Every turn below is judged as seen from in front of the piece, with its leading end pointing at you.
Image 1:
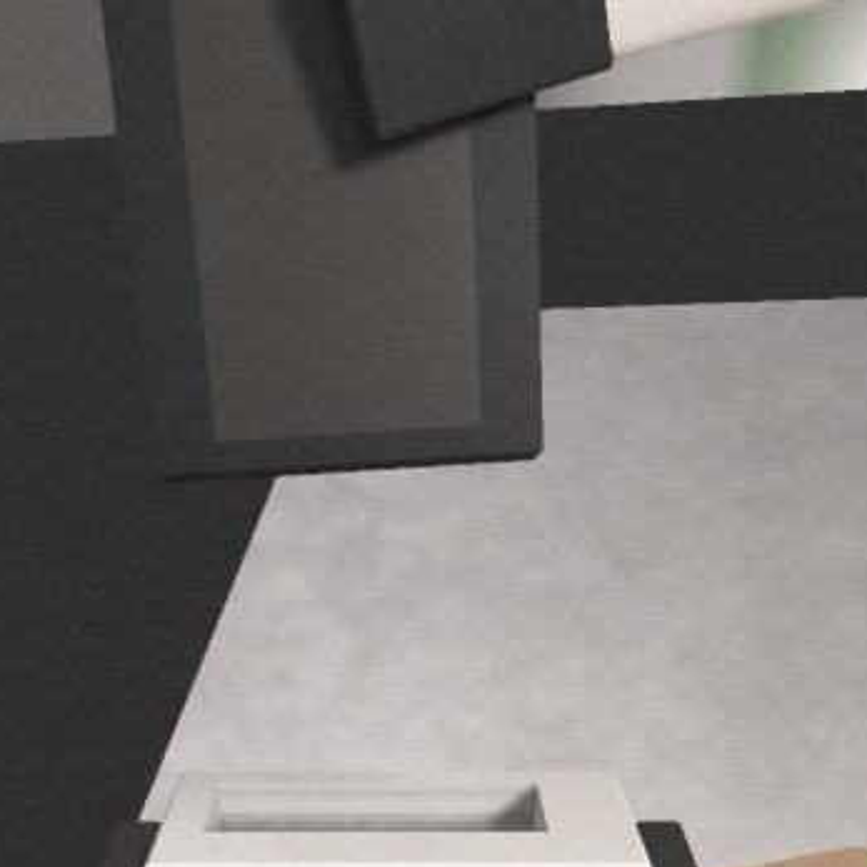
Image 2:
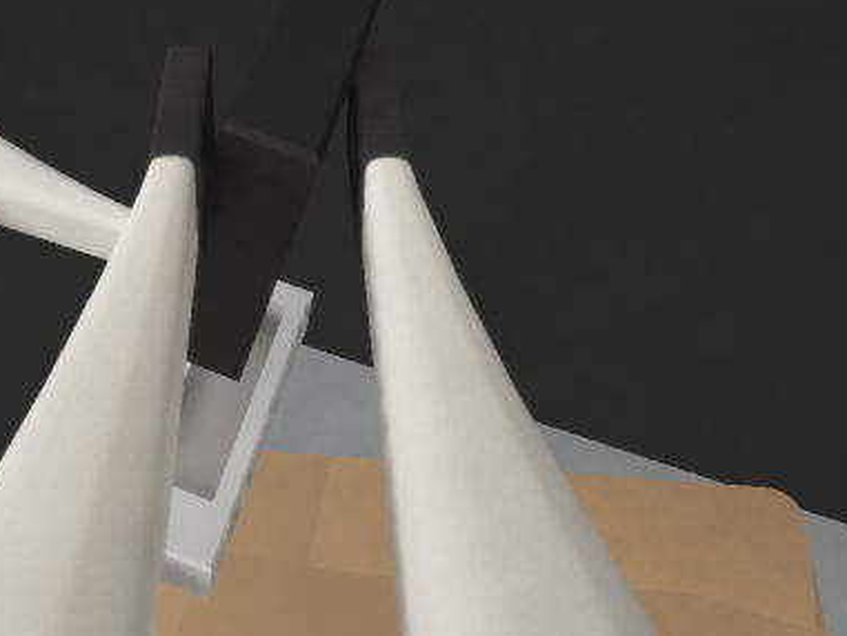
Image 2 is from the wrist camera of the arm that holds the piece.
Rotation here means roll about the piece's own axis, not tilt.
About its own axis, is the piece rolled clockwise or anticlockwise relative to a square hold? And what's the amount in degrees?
Anticlockwise, 17°
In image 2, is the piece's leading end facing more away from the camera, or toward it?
Away
